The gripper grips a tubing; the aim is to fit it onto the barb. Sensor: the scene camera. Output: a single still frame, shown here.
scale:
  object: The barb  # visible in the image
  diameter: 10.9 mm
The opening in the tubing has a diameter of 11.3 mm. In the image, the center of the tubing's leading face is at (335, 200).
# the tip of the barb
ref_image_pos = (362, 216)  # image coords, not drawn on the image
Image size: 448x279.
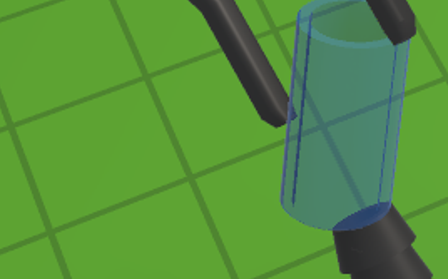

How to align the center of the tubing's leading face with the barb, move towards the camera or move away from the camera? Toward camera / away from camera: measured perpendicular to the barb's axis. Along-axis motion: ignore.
Away

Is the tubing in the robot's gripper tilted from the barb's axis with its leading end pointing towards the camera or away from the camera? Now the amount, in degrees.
Away, 24.4°

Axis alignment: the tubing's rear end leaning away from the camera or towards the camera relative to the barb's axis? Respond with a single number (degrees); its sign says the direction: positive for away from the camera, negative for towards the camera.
-24.4

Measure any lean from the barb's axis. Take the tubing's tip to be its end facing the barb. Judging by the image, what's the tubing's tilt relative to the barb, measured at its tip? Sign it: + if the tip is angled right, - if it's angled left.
-24.3°

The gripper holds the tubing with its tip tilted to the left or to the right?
The tip is tilted to the left.
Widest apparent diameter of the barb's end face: 66 px
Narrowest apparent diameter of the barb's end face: 14 px
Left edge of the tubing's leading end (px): (281, 206)
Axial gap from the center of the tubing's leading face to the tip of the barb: 3.9 mm
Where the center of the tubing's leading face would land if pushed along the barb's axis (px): (347, 227)
